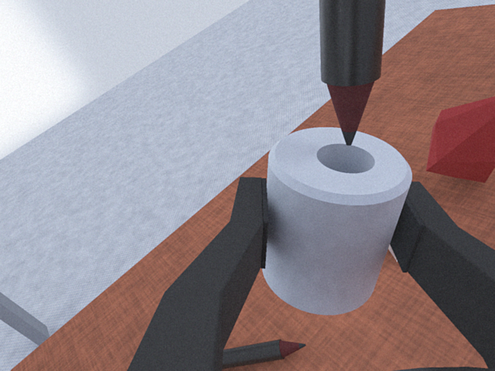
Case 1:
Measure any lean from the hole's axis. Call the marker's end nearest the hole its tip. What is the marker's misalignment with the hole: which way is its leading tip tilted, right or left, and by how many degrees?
Right, 9 degrees

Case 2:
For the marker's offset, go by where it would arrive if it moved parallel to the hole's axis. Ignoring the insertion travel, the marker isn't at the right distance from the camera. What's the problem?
It's too far from the camera.

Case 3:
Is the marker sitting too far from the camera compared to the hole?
Yes
